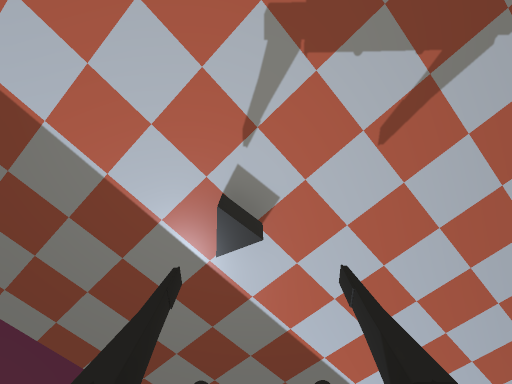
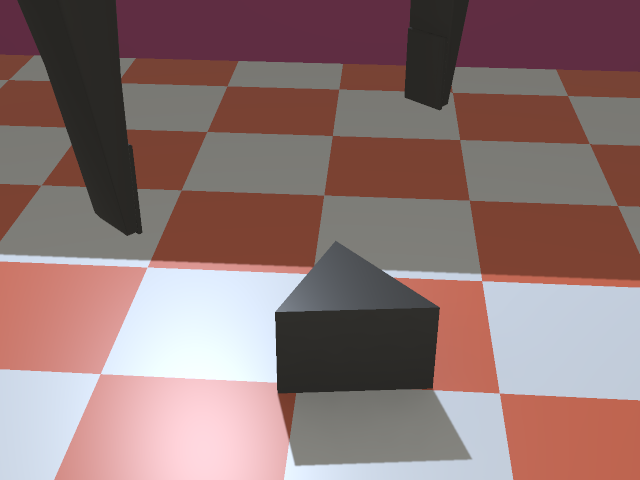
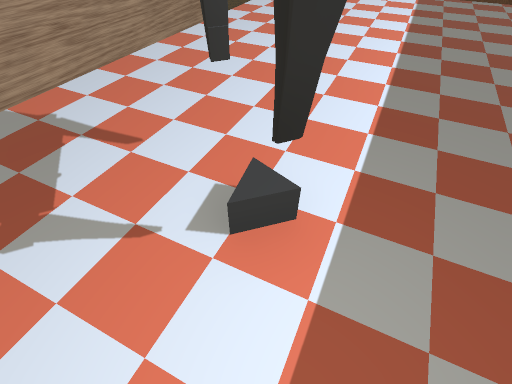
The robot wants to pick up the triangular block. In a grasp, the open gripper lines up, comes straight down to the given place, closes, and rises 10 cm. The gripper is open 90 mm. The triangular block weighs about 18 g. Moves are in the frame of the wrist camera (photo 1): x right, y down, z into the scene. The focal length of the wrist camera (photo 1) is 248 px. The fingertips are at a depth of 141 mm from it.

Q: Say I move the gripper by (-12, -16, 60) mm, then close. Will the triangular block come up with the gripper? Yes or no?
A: Yes

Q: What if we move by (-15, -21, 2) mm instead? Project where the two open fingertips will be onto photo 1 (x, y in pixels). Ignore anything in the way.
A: (155, 237) and (311, 235)

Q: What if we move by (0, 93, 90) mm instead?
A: (210, 342) and (306, 341)

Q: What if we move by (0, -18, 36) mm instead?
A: (196, 232) and (322, 231)
